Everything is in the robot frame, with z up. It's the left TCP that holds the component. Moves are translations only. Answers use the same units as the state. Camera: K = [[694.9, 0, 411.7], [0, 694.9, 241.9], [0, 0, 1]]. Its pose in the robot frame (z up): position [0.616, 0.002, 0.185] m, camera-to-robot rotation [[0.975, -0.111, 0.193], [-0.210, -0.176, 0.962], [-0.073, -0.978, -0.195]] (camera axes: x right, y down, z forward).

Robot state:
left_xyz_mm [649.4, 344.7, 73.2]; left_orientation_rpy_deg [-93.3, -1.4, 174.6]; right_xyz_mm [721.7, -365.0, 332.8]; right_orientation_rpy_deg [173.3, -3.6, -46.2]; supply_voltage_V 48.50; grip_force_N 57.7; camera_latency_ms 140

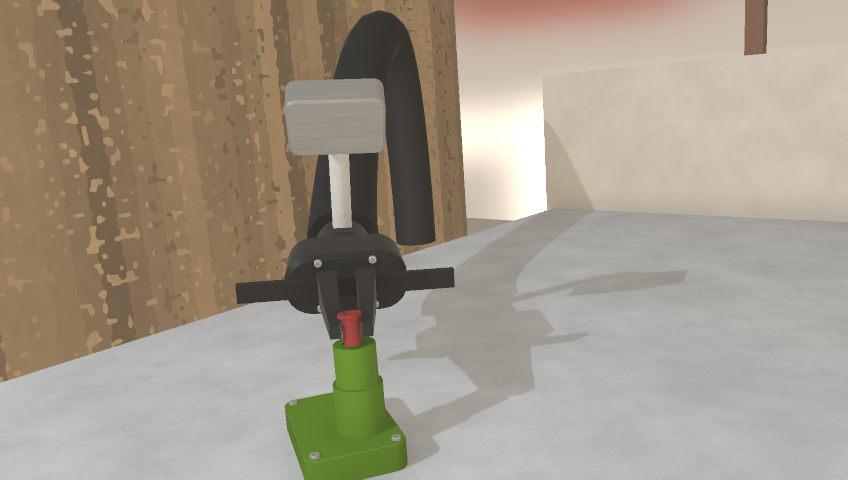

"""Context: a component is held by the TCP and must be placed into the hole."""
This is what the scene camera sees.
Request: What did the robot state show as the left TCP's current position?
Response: [649.4, 344.7, 73.2]
